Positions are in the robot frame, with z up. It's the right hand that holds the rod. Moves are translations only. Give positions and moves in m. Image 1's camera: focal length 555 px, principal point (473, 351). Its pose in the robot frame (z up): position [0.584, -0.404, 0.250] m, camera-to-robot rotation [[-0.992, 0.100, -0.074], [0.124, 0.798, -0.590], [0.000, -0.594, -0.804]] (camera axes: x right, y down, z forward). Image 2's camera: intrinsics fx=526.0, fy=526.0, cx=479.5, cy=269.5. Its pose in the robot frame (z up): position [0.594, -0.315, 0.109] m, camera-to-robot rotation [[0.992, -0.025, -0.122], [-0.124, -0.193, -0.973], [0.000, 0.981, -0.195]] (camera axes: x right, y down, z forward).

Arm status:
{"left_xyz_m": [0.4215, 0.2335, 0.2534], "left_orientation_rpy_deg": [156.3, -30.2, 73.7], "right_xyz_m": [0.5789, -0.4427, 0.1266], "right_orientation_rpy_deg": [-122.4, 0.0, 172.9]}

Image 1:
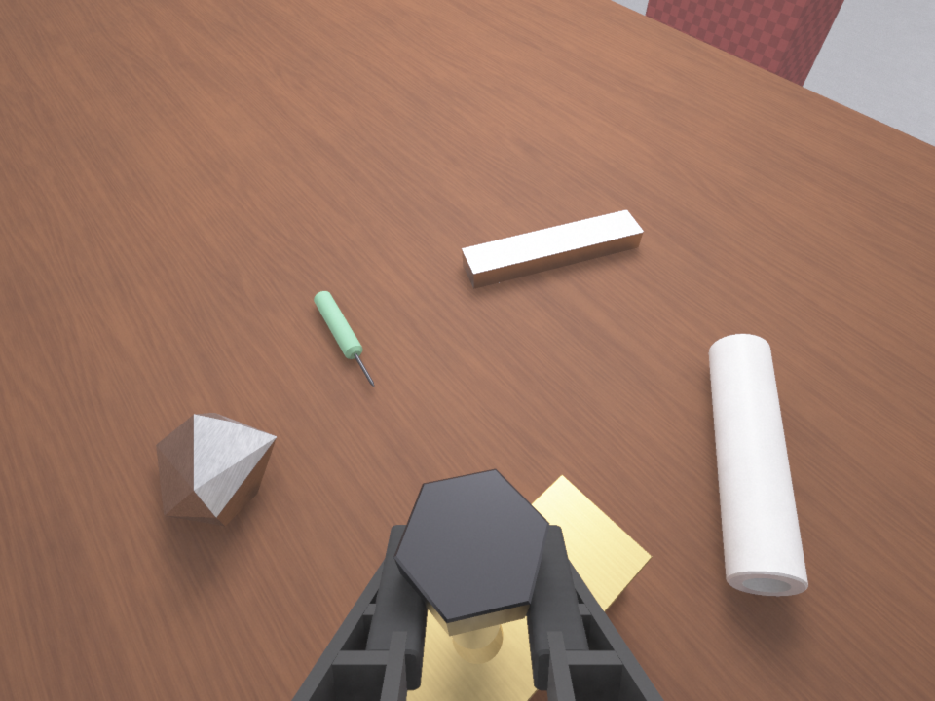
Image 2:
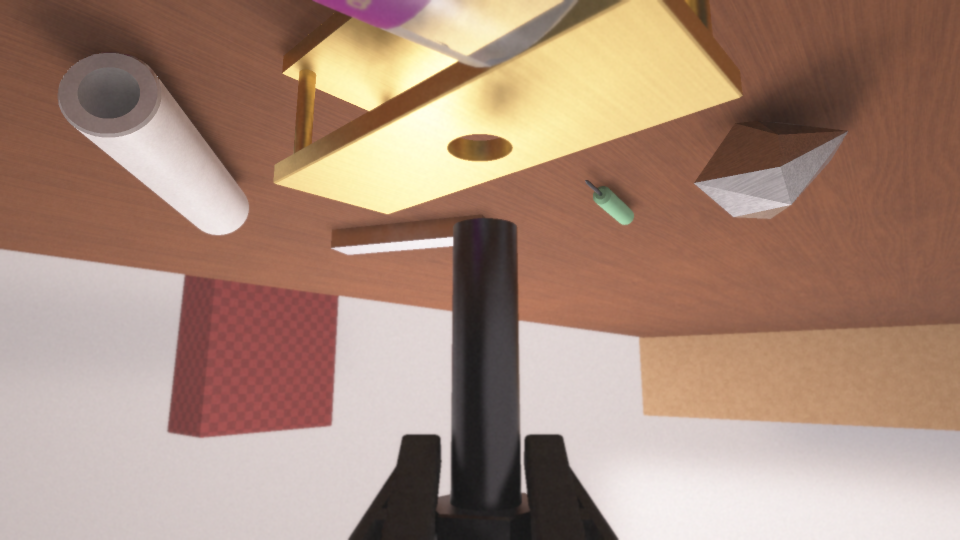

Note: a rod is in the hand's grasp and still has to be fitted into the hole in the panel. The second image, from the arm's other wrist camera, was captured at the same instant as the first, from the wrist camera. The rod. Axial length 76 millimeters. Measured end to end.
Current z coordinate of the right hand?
0.1266
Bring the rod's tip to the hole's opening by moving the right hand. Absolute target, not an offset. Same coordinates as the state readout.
[0.5778, -0.4418, 0.1065]
